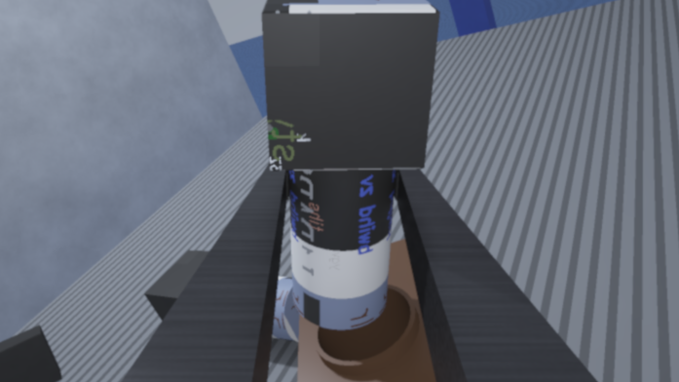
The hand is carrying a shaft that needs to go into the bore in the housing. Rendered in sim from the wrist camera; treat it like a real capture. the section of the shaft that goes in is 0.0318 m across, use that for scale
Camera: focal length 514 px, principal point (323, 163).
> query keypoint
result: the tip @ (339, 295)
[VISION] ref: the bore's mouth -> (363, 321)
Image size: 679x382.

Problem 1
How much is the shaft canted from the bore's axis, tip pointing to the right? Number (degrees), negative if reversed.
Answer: -20.0

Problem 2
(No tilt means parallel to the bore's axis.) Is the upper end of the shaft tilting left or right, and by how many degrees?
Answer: Right, 20.0 degrees

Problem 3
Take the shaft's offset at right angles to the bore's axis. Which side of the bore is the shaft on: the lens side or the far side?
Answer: the far side

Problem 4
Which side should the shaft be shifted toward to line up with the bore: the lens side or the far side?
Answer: the lens side

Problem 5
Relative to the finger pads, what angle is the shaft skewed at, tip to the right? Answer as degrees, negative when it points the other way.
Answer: 0.0

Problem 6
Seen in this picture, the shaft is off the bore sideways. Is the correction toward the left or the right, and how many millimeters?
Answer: Toward the right, 3 mm

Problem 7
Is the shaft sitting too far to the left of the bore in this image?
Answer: Yes

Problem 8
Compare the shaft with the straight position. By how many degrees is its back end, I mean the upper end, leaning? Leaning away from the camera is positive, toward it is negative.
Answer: -7.6°

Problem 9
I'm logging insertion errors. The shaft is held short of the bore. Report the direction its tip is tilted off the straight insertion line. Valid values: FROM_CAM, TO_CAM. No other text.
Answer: FROM_CAM

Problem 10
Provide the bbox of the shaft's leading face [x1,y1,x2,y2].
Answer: [293, 265, 386, 329]

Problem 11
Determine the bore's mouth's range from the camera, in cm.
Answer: 17.9 cm

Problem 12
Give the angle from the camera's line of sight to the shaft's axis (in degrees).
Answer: 48.5

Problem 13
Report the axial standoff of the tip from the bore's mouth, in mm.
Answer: 7

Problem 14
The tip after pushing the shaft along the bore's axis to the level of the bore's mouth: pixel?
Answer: (346, 310)
